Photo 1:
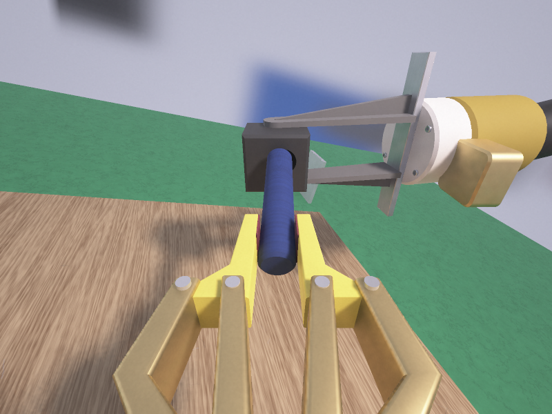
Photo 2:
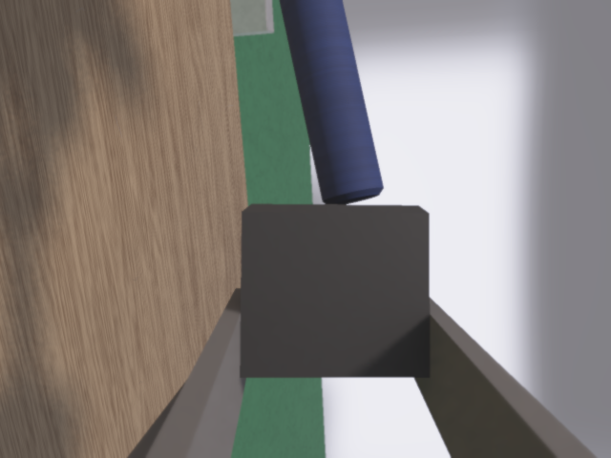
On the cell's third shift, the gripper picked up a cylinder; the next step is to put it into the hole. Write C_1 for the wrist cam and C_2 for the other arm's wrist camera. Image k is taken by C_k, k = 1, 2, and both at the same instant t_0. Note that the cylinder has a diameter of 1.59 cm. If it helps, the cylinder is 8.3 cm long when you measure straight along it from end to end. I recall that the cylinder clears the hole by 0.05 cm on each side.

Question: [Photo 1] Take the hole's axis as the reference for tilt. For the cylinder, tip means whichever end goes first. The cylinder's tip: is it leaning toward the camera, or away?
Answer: toward

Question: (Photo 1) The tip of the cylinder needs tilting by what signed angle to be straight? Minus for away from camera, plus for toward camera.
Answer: -12°

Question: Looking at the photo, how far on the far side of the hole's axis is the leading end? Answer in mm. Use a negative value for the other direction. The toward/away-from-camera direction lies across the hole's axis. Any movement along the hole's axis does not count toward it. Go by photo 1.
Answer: -4

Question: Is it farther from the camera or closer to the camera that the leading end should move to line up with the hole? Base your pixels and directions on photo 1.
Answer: farther

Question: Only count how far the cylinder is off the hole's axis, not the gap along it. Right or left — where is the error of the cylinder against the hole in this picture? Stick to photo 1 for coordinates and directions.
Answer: Left

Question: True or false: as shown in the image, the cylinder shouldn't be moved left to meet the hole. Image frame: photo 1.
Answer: True

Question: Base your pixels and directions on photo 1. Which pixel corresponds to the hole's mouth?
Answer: (283, 162)

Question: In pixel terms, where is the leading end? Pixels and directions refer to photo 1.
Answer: (279, 158)

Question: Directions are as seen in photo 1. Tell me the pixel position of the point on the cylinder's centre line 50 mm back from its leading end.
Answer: (278, 211)

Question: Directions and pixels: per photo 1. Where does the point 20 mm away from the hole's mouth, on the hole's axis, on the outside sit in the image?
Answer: (284, 173)

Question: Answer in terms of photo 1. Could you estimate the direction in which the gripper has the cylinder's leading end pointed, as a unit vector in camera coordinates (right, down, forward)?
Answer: [0.02, -0.68, 0.73]

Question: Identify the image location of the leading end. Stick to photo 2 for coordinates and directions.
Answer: (354, 200)

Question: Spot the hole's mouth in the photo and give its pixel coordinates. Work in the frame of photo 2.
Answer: (341, 209)

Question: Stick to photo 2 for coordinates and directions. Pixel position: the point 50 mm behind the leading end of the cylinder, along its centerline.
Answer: (313, 11)

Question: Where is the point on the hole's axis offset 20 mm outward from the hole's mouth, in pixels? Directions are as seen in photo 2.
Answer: (341, 129)

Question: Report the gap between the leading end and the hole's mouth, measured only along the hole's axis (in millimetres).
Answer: 3 mm

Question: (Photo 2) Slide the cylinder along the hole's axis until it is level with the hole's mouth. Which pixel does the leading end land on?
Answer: (354, 210)

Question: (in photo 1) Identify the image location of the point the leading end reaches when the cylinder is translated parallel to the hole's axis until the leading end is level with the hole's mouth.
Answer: (279, 156)

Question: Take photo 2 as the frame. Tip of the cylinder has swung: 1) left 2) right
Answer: 2

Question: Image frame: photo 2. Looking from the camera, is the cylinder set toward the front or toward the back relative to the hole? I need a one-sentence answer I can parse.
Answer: It is set toward the back.

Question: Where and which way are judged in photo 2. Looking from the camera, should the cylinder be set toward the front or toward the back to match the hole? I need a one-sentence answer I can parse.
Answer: It should be set toward the front.
